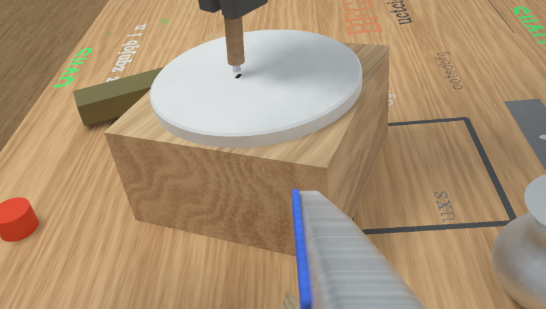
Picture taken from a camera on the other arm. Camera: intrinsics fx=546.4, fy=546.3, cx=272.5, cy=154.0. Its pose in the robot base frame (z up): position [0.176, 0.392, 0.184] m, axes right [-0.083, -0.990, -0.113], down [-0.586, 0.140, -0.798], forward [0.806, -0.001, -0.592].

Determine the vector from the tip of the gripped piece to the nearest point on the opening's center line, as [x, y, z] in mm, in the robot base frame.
[-1.1, -0.3, 0.0]
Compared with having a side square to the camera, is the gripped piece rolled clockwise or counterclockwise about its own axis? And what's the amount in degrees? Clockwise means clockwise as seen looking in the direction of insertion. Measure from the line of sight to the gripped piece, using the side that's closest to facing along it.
Hard to tell from this view: somewhere between 25 deg counterclockwise and 84 deg counterclockwise. I'd look again from closer, or from another side.
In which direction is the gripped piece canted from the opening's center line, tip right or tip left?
Left
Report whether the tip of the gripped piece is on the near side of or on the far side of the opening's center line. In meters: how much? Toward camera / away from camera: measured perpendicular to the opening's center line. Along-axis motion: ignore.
0.0011 m to the far side
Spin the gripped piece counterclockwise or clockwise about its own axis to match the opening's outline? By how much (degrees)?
Can't tell exactly from this view: probably between 14 deg clockwise and 45 deg counterclockwise. A closer look or another angle would help.
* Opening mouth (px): (238, 76)
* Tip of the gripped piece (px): (236, 71)
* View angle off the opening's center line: 62 deg
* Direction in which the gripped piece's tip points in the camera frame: [0.03, 0.82, 0.58]
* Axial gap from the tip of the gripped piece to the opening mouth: 0.0022 m
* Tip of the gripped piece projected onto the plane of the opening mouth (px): (237, 75)
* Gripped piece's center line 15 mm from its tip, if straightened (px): (231, 42)
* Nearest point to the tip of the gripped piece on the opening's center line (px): (237, 72)
